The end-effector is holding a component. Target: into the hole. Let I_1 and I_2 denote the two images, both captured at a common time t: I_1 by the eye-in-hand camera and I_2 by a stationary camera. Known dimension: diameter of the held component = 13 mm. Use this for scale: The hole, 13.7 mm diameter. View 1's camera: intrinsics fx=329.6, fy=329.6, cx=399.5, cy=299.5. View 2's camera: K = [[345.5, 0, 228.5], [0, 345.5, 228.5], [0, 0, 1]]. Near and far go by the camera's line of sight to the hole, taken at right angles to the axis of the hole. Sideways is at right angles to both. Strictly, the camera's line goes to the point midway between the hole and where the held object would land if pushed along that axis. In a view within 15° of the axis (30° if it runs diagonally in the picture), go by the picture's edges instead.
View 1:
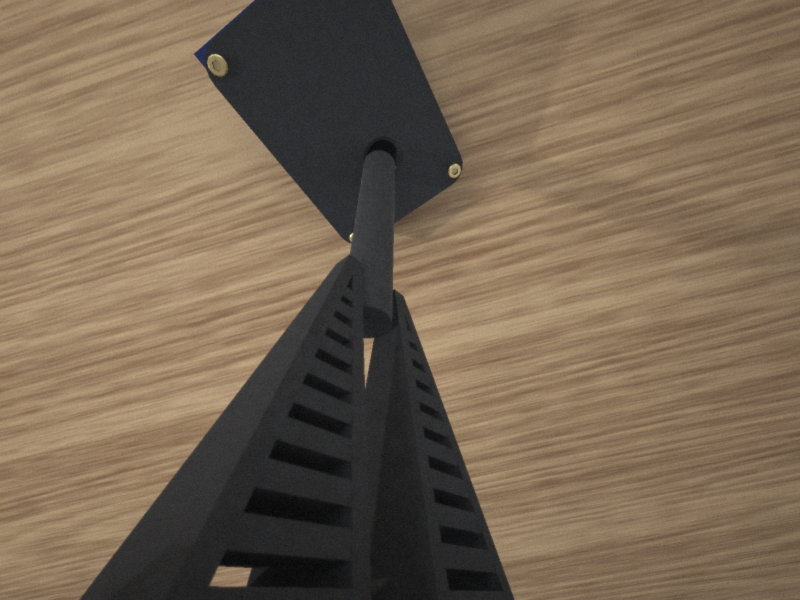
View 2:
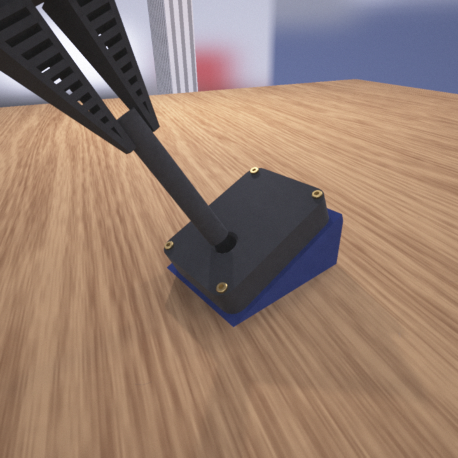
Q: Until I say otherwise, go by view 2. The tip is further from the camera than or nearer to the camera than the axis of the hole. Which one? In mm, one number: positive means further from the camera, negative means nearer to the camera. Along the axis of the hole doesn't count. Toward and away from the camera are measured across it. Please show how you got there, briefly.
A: View 2: tip at (218,237), hole at (224,242)
View 1: tip at (379,166), hole at (383,158)
Let g be the gap along the axis, d the offset away from view 2's camera, and s the offset to the right in view 2
s ≈ -1.6 mm
In view 2 it looks 4.2 mm out along the axis: 0.73 g + 0.69 d = 4.2
In view 1 it looks -3.0 mm across the axis (right is positive): -0.92 d + 0.39 s = -3.0
Solving: g = 3.3 mm, d = 2.6 mm
So: +2.6
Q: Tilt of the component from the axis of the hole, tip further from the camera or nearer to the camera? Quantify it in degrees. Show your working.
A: If it were straight, the component would be seen about 48° from end-on
It's seen about 62° from end-on
Its back end leans 62 - 48 = 14° further from the camera, so its tip points nearer to the camera
So: 14 degrees nearer
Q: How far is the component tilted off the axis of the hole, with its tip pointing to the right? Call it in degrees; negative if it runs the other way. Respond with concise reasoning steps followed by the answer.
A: Tip at (218,237)
50 mm back along its center line: (165,169)
If it were straight, that would be at (181,170)
The difference has a component of 14.7 px to the left
At about 2.01 px/mm, that's 14.7 / 2.01 = 7.3 mm
Its back end leans asin(7.3 / 50) = 8° that way, so its tip points to the right
So: +8
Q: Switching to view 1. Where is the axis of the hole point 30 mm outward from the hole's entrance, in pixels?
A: (398,180)
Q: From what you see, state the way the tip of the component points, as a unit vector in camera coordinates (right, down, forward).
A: [0.00, -0.74, 0.67]
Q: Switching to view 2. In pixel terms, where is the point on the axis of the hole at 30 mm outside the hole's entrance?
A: (204,205)
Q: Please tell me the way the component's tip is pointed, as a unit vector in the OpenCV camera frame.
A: [0.53, 0.71, 0.47]
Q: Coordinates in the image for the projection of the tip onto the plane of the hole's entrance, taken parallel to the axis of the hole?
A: (220,241)
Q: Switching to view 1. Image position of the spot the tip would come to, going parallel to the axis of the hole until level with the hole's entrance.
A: (378,163)
